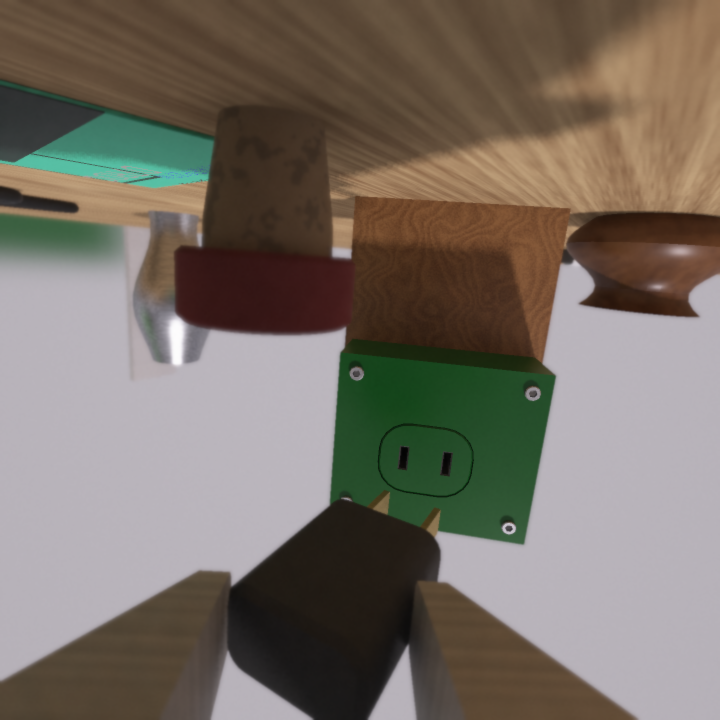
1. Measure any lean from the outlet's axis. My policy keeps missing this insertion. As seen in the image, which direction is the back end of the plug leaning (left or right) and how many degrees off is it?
Left, 20.4 degrees
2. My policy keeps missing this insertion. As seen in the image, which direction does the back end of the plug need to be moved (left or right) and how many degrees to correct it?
Right, 20.4 degrees
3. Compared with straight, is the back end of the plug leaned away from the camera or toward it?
Toward the camera
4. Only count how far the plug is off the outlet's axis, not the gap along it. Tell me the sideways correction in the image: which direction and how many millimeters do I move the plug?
Right, 3 mm
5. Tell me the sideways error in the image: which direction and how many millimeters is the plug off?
Left, 3 mm
